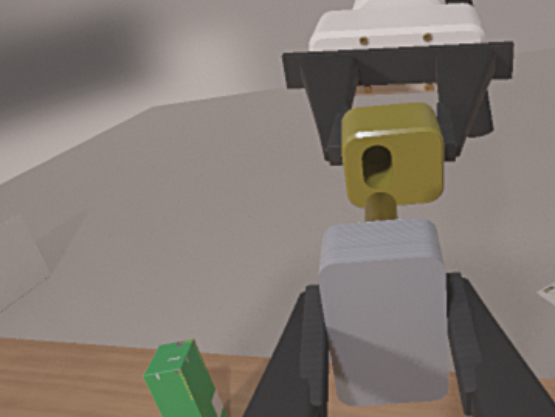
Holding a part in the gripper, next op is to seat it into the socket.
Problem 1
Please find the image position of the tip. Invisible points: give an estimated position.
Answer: (381, 214)
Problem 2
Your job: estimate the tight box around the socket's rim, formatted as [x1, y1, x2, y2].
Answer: [361, 145, 393, 189]
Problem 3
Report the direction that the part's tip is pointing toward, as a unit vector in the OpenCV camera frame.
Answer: [-0.01, -0.45, 0.89]
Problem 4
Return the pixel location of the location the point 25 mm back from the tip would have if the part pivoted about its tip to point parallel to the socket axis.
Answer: (386, 264)
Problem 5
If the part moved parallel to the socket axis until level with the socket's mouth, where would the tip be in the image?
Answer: (378, 180)
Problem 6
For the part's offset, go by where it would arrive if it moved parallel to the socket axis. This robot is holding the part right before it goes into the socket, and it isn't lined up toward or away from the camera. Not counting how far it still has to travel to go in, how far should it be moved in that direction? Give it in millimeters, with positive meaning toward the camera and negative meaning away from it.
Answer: +5.9 mm
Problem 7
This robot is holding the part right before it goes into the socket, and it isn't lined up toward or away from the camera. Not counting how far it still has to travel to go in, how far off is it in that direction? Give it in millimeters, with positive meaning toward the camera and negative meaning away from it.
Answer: -5.9 mm
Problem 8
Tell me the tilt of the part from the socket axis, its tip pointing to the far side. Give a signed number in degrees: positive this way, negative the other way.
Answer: +3
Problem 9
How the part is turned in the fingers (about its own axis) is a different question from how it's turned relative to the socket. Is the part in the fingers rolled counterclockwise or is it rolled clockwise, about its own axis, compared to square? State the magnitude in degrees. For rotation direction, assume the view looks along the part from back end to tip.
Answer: 0 degrees
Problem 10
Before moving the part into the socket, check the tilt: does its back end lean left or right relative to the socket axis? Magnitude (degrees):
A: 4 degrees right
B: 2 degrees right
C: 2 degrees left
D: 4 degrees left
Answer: C
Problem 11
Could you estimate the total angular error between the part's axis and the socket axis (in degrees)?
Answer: 4
